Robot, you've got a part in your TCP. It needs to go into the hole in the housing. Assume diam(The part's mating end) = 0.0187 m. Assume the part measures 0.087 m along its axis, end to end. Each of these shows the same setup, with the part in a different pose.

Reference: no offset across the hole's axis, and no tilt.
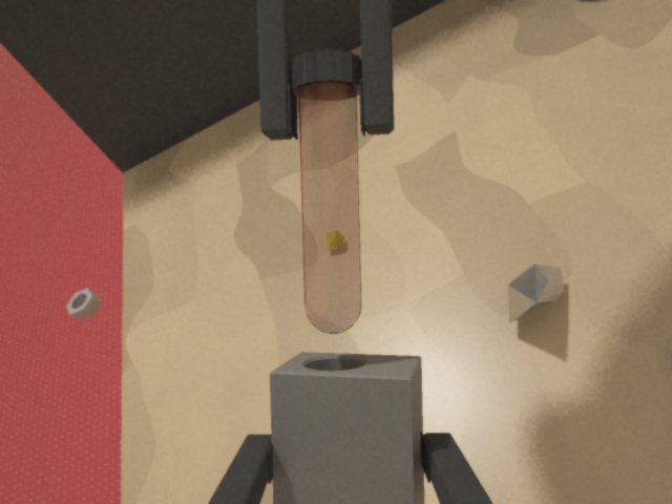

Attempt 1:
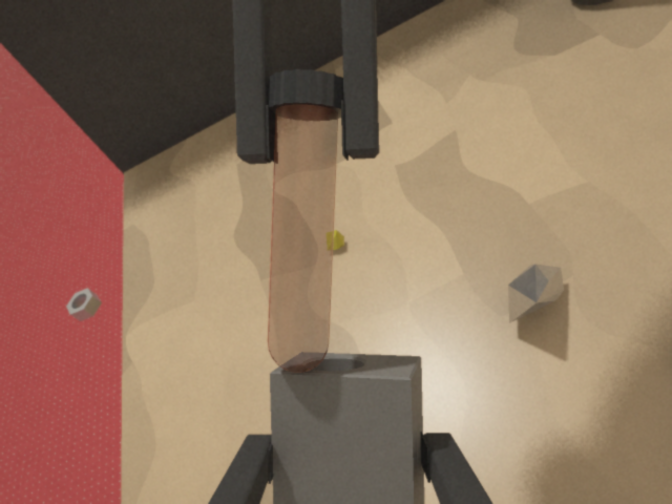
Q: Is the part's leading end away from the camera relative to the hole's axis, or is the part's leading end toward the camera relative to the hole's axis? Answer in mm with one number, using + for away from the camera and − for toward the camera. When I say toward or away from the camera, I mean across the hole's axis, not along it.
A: -10.5

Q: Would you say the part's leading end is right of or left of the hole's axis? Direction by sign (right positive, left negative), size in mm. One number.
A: -11.7
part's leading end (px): (297, 371)
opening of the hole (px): (334, 362)
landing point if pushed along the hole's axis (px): (297, 372)
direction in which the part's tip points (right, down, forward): [-0.04, 1.00, 0.03]
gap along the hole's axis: 0.3 mm

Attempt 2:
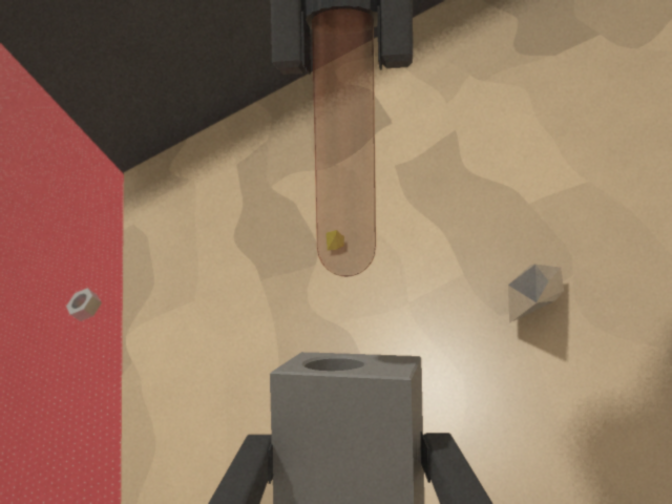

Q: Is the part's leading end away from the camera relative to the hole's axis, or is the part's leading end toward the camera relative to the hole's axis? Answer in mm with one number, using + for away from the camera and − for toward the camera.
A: -4.6

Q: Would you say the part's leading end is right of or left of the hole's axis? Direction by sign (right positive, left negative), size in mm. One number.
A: 4.6
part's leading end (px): (346, 276)
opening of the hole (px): (334, 362)
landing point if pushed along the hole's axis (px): (349, 365)
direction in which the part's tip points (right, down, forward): [0.02, 1.00, 0.07]
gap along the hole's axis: 28.3 mm

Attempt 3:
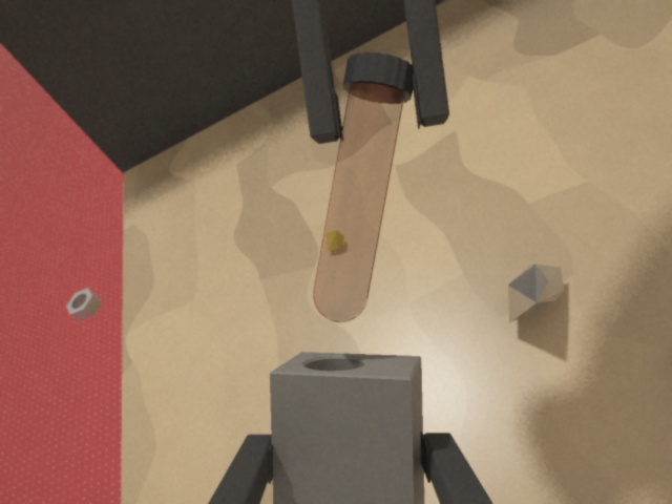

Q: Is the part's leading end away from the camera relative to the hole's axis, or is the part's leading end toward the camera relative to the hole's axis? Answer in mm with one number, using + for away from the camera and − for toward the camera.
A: 7.0

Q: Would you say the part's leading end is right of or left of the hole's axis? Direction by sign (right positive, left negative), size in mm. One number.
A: 0.7
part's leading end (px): (335, 321)
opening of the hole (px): (334, 362)
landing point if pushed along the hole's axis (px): (336, 357)
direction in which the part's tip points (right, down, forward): [-0.18, 0.98, 0.02]
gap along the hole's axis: 12.3 mm

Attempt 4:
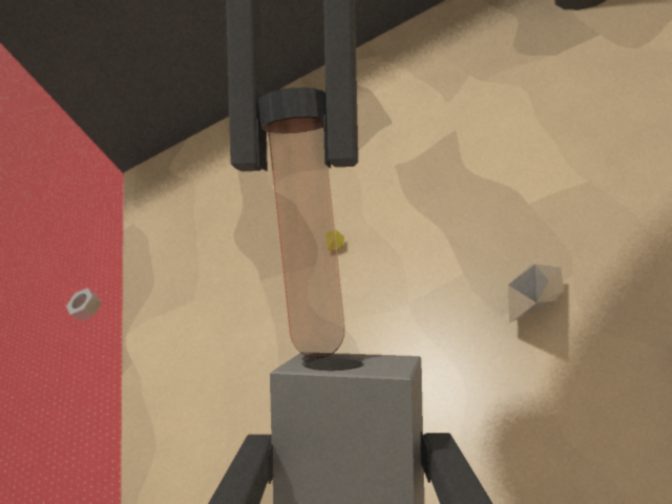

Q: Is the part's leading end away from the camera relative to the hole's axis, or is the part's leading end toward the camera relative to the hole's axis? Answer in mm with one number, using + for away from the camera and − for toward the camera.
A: 5.5

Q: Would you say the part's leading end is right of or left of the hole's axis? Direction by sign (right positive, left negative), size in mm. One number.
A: -4.7
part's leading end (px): (320, 357)
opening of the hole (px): (334, 362)
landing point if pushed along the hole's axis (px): (320, 359)
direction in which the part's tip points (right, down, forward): [0.10, 0.99, 0.01]
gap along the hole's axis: 0.6 mm

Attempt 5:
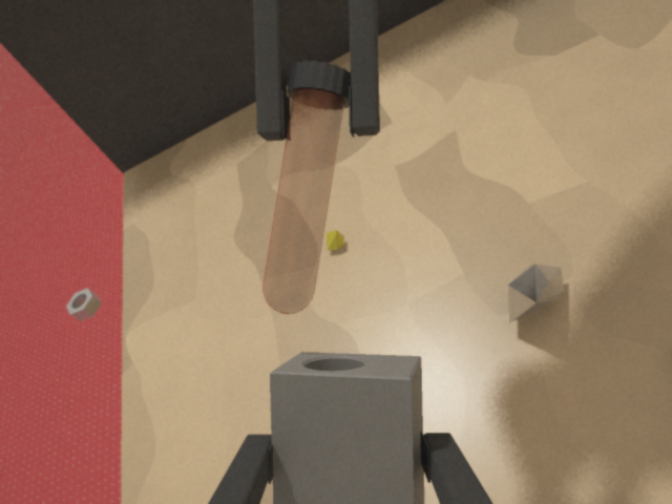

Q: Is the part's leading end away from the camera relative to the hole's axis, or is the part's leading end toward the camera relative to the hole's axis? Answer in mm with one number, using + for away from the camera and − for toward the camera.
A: 17.3

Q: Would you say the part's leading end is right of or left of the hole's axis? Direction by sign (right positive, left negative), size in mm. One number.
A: -16.4
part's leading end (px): (284, 313)
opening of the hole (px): (334, 362)
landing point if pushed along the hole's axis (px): (285, 353)
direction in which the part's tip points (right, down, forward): [-0.16, 0.99, -0.03]
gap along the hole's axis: 14.2 mm

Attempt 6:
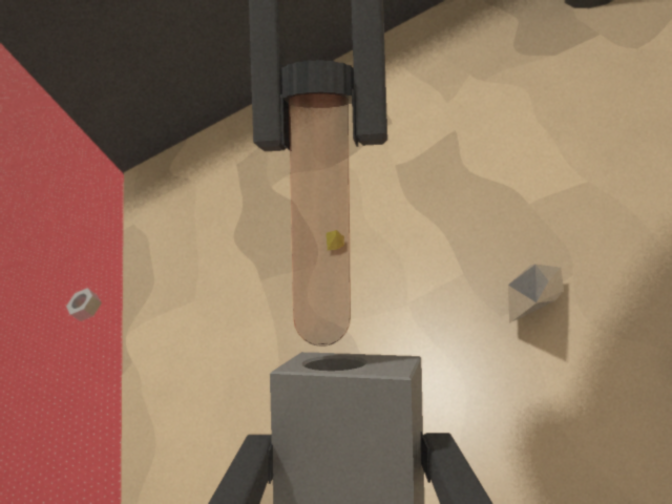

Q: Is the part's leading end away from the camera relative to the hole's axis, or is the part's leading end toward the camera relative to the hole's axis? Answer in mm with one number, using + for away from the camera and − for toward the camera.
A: 0.3

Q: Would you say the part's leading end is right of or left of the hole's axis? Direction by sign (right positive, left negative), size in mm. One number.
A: -3.8
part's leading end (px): (322, 345)
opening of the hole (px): (334, 362)
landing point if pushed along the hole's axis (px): (322, 362)
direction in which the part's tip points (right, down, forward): [0.01, 1.00, 0.08]
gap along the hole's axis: 5.8 mm

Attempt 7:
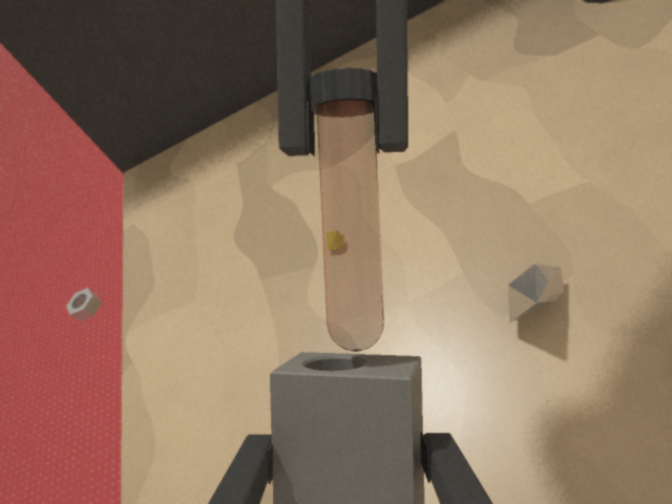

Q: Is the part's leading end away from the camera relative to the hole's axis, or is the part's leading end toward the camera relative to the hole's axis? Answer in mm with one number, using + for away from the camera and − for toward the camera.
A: -0.6

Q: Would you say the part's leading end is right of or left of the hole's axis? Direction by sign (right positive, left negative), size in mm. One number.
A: 7.2
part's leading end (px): (356, 350)
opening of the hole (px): (334, 362)
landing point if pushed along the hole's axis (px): (356, 362)
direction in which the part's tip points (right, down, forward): [0.05, 1.00, 0.02]
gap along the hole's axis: 4.0 mm
